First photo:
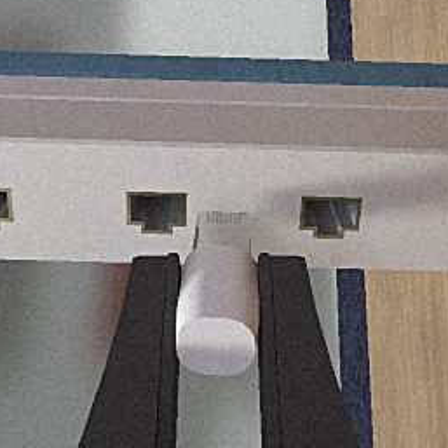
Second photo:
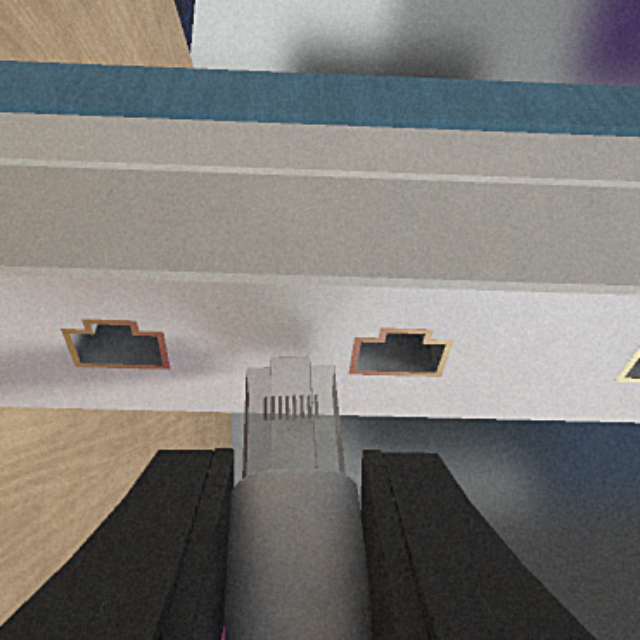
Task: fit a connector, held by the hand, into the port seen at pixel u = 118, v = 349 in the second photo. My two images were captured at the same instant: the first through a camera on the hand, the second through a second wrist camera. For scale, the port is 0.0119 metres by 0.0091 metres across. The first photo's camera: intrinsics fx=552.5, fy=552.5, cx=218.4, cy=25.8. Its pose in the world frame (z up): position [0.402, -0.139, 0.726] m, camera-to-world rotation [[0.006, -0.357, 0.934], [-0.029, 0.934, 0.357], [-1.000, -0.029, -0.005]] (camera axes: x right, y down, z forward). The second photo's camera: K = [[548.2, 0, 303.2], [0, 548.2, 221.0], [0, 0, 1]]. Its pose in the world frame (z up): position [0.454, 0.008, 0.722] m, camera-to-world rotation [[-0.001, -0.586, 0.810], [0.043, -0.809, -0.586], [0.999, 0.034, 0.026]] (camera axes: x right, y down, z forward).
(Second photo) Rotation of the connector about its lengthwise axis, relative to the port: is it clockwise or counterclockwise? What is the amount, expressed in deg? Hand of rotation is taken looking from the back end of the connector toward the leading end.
2° counterclockwise
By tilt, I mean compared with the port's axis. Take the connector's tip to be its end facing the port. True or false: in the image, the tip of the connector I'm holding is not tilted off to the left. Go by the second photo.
False
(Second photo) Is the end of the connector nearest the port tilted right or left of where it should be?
left
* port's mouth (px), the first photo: [330, 213]
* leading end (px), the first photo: [224, 224]
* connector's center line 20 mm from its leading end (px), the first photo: [219, 290]
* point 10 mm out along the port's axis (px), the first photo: [339, 242]
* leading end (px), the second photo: [290, 379]
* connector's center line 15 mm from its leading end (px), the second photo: [294, 492]
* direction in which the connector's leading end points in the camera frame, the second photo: [-0.05, -0.65, 0.76]
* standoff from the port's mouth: 4 mm
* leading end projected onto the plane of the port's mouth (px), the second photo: [291, 352]
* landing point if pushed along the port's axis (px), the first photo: [224, 212]
